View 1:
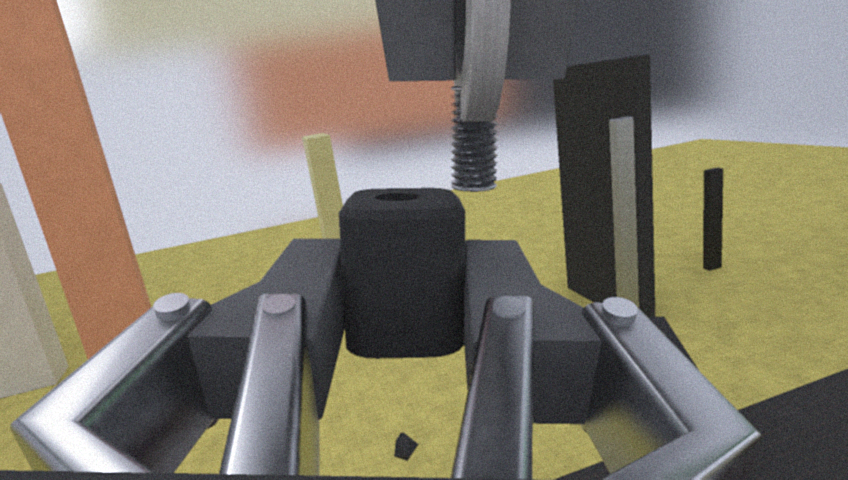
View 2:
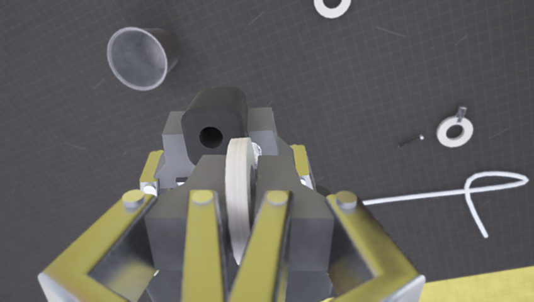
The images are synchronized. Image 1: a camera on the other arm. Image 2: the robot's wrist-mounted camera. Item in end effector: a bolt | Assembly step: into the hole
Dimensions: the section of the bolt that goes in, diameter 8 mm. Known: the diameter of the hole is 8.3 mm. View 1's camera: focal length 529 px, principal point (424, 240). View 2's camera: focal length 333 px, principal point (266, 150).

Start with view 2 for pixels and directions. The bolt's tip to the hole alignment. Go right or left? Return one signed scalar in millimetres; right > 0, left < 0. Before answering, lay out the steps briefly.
Tip at (250, 151), hole at (211, 137)
Gap along the axis ≈ 2.4 mm
Pushed straight in, it lands at (250, 148)
Its miss has a component of 40.7 px right
Scale that way ≈ 2.87 px/mm
Offset = 40.7 / 2.87 = 14.2 mm
Final answer: -14.2

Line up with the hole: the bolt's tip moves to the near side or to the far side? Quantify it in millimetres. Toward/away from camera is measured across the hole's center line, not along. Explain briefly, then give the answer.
View 2: tip at (250, 151), hole at (211, 137)
View 1: tip at (473, 187), hole at (397, 196)
Let g be the gap along the axis, d the offset away from view 2's camera, and s the offset to the right in view 2
s ≈ 14.2 mm
In view 2 it looks -0.2 mm out along the axis: 0.43 g + 0.9 d - 0.13 s = -0.2
In view 1 it looks 1.3 mm out along the axis: 0.98 g - 0.17 d - 0.06 s = 1.3
Solving: g = 2.3 mm, d = 0.7 mm
Final answer: Near side, 0.7 mm

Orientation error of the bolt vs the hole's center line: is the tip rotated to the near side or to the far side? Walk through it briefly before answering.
If it were straight, the bolt would be seen about 26° from end-on
It's seen about 28° from end-on
Its back end leans 28 - 26 = 2° to the far side, so its tip points to the near side
Final answer: Near side
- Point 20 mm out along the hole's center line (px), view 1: (394, 81)
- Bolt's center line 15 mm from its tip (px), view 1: (474, 96)
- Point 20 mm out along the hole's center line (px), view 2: (201, 164)
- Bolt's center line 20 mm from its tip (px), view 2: (246, 183)
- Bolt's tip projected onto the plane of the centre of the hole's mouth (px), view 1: (473, 201)
